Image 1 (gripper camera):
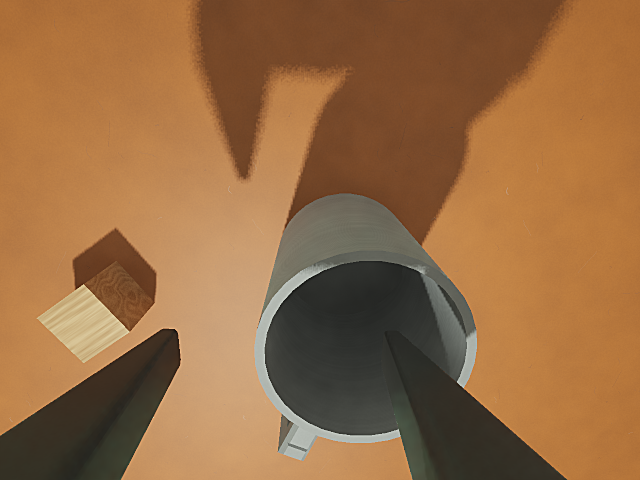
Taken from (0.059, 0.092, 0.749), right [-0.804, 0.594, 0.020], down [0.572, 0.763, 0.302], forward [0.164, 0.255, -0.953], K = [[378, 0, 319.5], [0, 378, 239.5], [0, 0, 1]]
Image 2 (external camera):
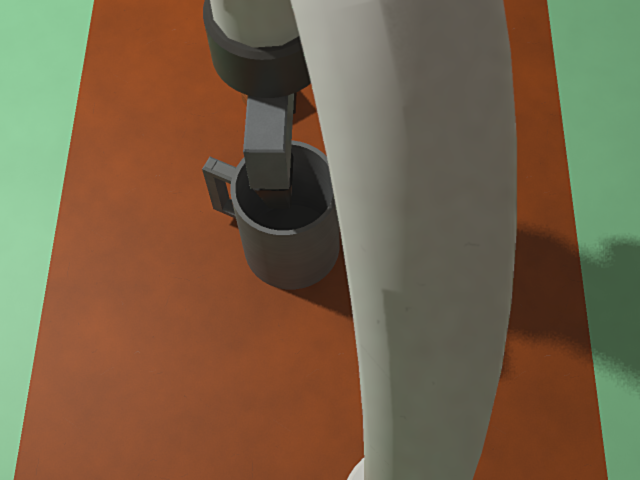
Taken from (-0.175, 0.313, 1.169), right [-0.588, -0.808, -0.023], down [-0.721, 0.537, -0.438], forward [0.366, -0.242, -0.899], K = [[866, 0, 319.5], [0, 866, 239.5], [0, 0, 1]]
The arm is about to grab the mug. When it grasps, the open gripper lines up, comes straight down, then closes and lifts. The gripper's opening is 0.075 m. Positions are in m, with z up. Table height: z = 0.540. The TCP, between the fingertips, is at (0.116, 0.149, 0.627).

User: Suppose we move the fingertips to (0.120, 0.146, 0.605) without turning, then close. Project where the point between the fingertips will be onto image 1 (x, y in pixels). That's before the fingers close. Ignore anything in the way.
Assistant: (274, 316)

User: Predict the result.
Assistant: It's held firmly, and lifts cleanly.
